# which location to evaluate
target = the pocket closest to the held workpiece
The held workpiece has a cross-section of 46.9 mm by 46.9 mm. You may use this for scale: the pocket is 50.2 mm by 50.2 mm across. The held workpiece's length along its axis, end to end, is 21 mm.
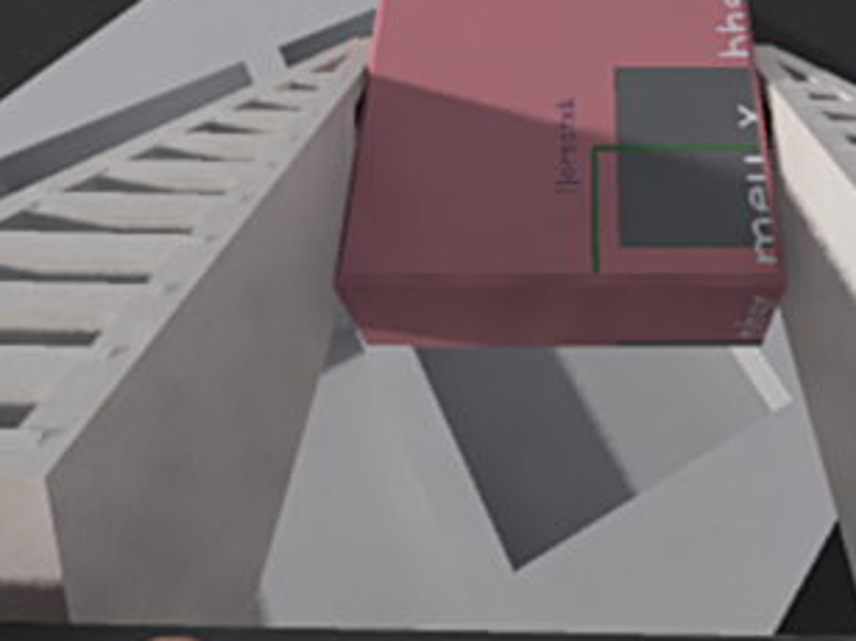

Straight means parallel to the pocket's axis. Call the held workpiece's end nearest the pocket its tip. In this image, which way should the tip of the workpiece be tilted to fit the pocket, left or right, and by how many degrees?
Left, 2 degrees
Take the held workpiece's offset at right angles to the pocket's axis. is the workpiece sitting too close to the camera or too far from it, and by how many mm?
too far from the camera, 5.7 mm
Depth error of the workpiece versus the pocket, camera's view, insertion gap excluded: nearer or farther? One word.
farther
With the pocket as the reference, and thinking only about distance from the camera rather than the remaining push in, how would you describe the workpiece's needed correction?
Closer to the camera
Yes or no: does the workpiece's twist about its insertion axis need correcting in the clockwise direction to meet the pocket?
No
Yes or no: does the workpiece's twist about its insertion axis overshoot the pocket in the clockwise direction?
Yes
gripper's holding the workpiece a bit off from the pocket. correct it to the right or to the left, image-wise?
to the right
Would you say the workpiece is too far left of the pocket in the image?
Yes
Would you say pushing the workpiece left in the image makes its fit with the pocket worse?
Yes
